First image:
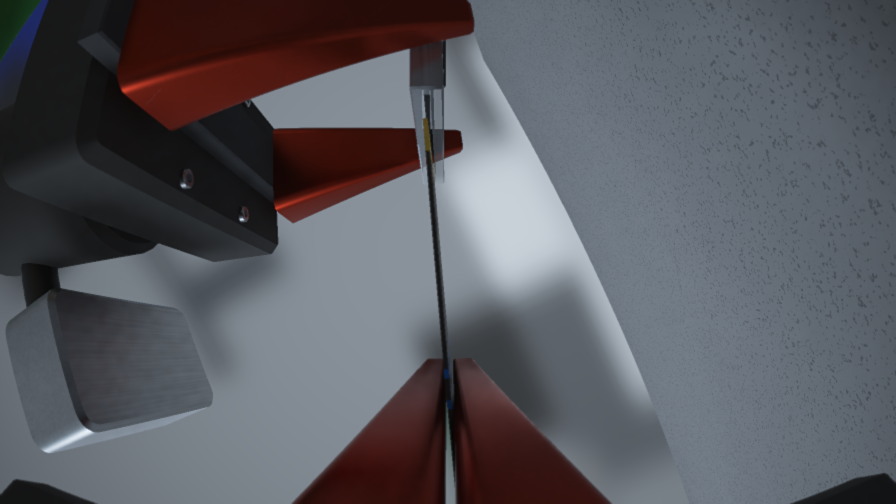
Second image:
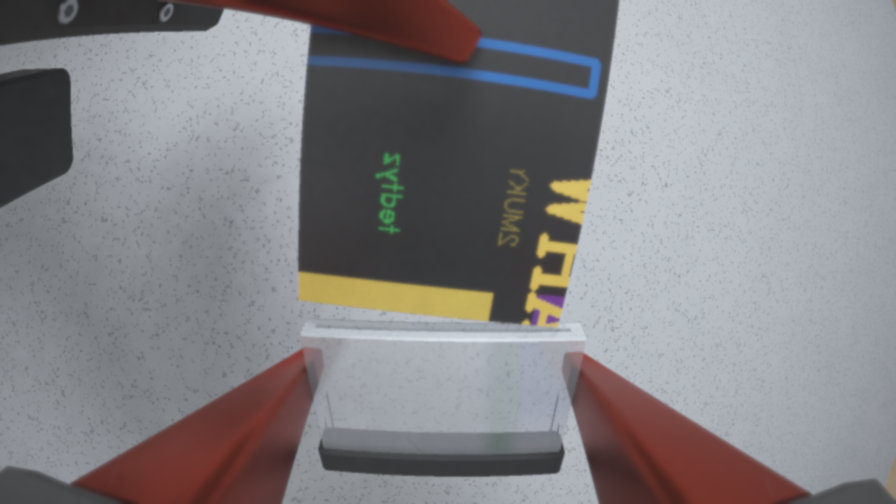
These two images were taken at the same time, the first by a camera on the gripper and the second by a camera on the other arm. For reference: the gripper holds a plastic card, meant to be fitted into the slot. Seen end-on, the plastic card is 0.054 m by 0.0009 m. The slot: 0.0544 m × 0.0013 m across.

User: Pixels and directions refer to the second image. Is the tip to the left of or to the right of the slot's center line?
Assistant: left
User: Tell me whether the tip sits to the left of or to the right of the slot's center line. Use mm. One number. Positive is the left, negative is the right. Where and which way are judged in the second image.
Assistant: 2.9
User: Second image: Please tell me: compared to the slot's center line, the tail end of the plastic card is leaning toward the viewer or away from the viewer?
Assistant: away
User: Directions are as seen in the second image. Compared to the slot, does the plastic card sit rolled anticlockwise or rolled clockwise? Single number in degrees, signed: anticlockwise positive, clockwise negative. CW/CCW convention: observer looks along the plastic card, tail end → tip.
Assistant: 1
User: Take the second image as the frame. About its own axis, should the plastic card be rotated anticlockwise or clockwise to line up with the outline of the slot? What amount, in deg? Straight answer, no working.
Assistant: 1 deg clockwise
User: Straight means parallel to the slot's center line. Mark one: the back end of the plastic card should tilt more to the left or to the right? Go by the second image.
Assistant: left
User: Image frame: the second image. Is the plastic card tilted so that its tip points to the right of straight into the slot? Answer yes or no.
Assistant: no
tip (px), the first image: [430, 156]
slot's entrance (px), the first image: [430, 147]
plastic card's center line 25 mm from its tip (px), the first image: [438, 258]
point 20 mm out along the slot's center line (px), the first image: [432, 223]
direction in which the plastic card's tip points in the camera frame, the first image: [-0.09, -0.99, 0.07]
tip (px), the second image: [429, 315]
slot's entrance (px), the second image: [443, 330]
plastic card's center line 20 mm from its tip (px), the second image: [440, 221]
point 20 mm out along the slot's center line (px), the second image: [444, 240]
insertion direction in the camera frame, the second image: [-0.02, 0.91, 0.41]
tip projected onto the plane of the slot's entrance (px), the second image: [429, 330]
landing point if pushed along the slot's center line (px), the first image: [429, 143]
